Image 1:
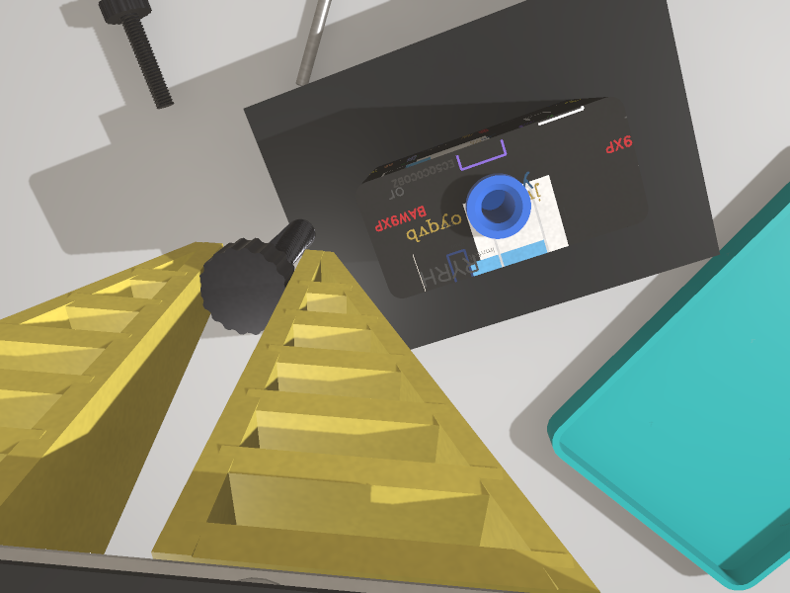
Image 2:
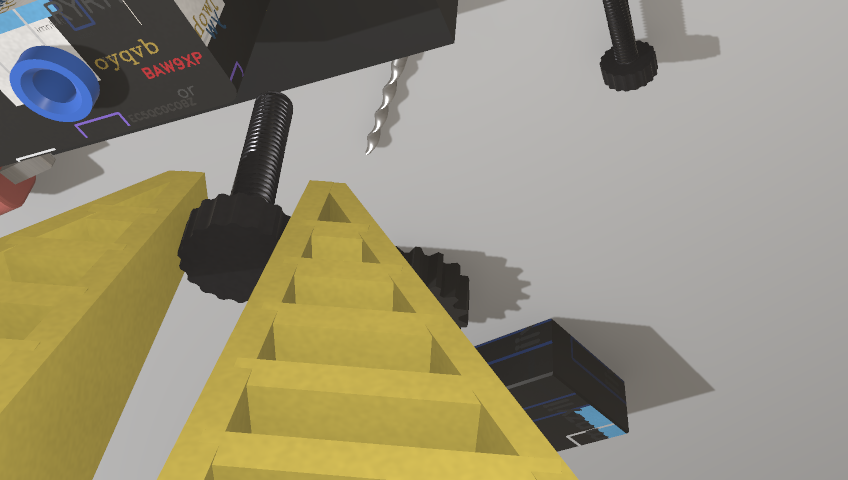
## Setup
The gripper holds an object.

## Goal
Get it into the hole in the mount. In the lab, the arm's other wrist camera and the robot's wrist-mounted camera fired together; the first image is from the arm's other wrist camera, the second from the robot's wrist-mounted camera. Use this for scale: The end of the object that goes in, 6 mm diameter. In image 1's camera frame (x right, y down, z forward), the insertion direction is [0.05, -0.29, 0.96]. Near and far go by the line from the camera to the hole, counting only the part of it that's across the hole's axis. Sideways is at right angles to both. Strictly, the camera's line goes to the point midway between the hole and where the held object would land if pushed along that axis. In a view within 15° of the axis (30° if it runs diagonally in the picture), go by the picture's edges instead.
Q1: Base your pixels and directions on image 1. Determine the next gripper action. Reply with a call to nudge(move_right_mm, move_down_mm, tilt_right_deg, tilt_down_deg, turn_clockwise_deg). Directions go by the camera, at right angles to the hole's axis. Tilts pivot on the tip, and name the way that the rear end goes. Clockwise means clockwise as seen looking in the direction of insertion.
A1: nudge(40.2, -4.3, 4, -5, 0)
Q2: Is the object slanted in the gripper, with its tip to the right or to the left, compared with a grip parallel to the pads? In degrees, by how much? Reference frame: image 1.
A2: right, 4°
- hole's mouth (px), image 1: [498, 207]
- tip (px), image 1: [301, 232]
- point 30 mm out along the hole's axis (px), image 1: [519, 235]
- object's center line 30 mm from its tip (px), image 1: [250, 284]
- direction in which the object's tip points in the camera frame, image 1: [0.13, -0.37, 0.92]
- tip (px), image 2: [274, 105]
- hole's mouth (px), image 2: [51, 91]
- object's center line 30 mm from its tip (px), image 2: [241, 245]
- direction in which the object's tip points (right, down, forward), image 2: [0.00, -0.71, 0.71]
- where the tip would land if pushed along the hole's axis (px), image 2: [283, 75]
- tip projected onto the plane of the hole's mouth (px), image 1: [308, 226]
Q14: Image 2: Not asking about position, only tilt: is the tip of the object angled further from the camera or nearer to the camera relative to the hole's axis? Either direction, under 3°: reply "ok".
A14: further
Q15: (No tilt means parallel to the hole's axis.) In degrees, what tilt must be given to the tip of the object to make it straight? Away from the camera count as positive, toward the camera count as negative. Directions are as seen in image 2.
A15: -7°
